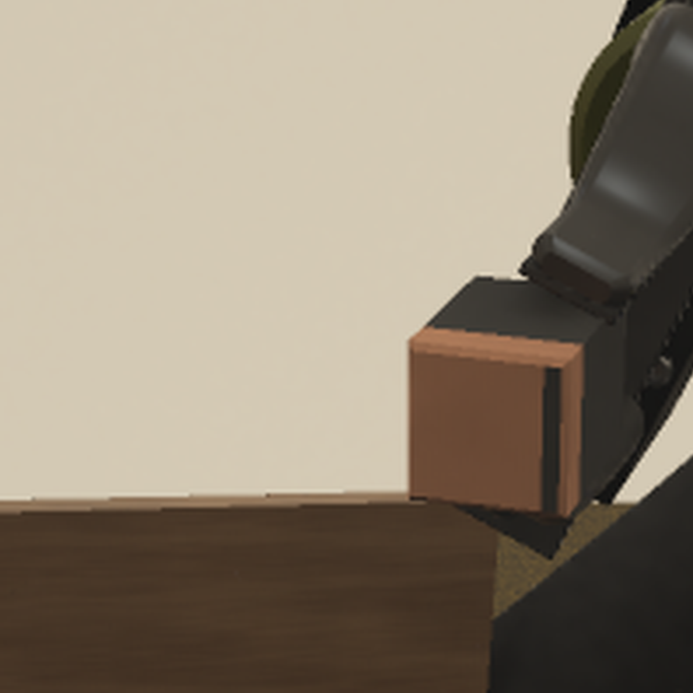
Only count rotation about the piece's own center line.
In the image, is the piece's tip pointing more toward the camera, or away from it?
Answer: Toward

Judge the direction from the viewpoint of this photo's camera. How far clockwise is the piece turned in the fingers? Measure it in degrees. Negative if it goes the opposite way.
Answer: -24

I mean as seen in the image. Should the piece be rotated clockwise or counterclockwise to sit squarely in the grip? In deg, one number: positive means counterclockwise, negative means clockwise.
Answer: -24

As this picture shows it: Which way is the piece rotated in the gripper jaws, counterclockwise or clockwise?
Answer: Counterclockwise
